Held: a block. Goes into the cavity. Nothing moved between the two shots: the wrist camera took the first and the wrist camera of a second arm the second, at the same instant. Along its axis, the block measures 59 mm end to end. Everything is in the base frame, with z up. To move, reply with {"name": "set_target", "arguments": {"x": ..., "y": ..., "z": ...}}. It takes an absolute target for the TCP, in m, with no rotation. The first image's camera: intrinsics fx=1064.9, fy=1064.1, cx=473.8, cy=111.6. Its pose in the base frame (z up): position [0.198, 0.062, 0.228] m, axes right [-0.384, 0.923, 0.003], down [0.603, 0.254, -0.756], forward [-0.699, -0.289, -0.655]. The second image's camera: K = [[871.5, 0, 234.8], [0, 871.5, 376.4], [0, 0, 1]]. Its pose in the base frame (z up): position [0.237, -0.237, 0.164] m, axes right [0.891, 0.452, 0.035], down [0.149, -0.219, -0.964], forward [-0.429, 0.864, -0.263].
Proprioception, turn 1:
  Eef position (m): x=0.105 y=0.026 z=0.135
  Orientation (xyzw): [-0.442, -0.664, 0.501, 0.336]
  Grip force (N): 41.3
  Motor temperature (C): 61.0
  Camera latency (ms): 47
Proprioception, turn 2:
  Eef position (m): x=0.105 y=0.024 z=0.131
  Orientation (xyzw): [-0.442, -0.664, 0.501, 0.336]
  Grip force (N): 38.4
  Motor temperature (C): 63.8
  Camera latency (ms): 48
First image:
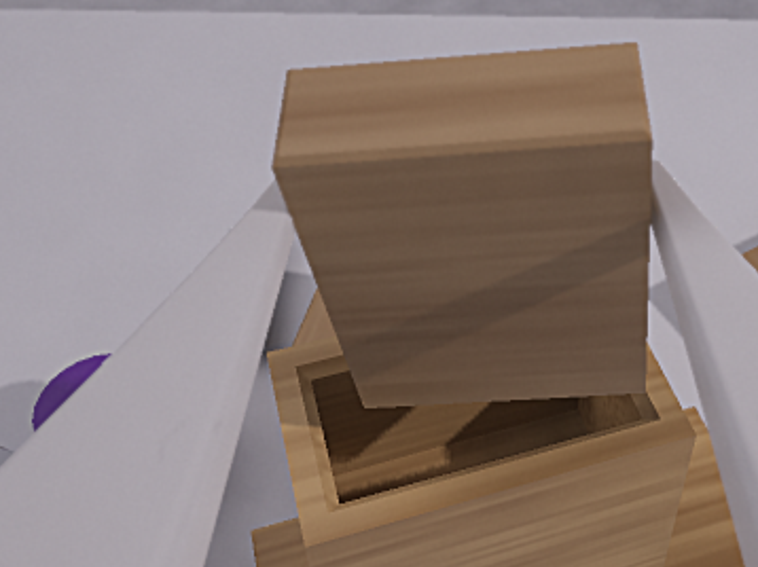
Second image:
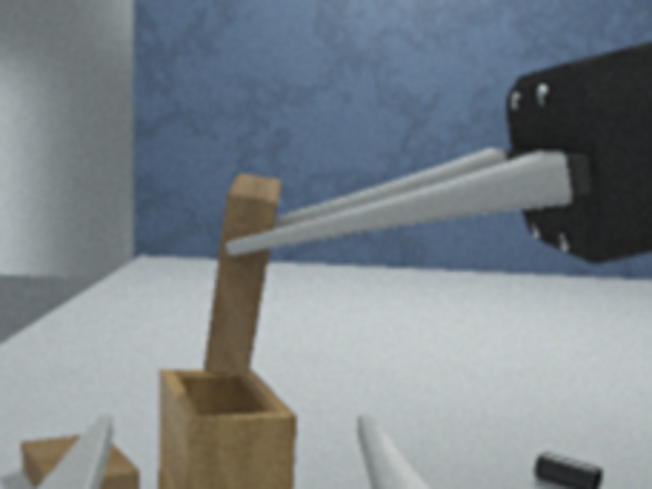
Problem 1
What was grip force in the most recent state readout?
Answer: 38.4 N
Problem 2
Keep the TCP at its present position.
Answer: {"name": "set_target", "arguments": {"x": 0.105, "y": 0.024, "z": 0.131}}
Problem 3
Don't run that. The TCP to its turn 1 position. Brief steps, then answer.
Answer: Now at x=0.105 y=0.024 z=0.131
Move by x=0.000 y=0.002 z=0.004
x: 0.105 + 0.000 = 0.105
y: 0.024 + 0.002 = 0.026
z: 0.131 + 0.004 = 0.135
Answer: {"name": "set_target", "arguments": {"x": 0.105, "y": 0.026, "z": 0.135}}
